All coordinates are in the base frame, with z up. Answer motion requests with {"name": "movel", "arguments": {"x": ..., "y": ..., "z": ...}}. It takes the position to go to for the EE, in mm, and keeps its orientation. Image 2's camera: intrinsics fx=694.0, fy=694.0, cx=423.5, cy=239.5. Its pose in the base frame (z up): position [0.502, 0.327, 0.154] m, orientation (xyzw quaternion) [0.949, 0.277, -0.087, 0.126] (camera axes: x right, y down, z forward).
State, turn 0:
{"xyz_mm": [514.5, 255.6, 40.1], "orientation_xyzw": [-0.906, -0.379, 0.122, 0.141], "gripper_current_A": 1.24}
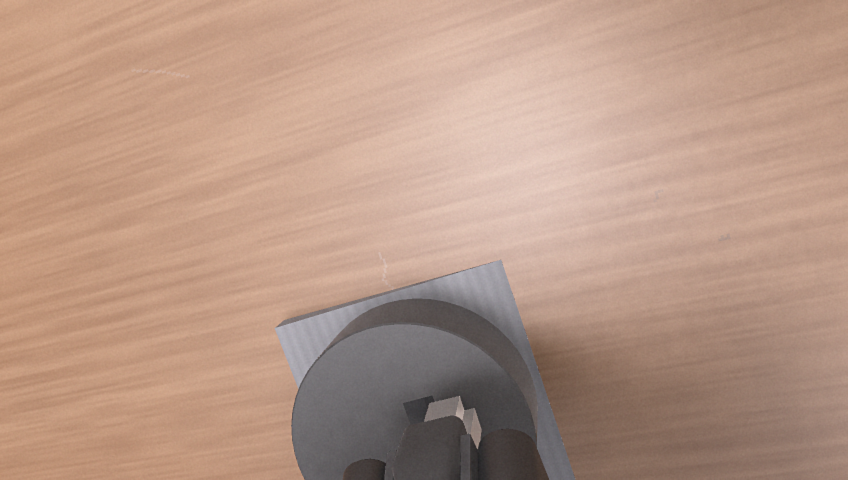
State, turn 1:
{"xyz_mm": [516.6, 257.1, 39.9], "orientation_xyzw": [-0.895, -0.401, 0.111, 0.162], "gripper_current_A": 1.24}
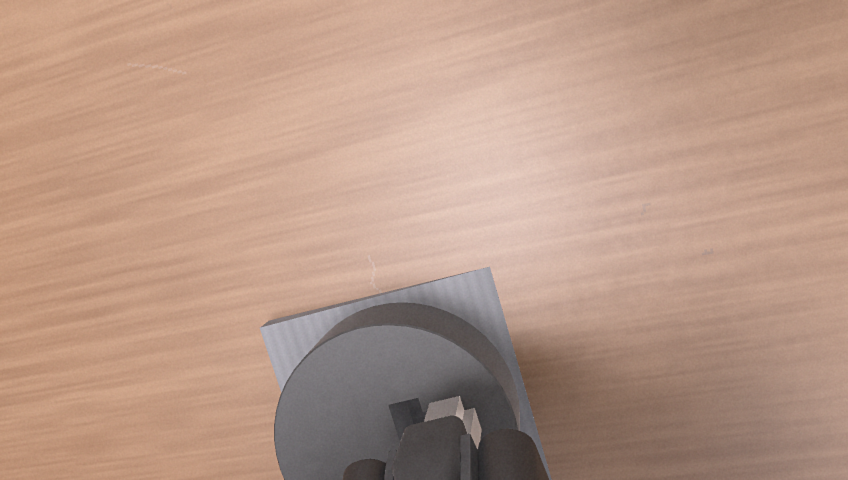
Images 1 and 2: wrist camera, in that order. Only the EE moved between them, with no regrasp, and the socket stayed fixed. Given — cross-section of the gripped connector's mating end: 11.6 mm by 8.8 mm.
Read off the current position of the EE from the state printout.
[516.6, 257.1, 39.9]
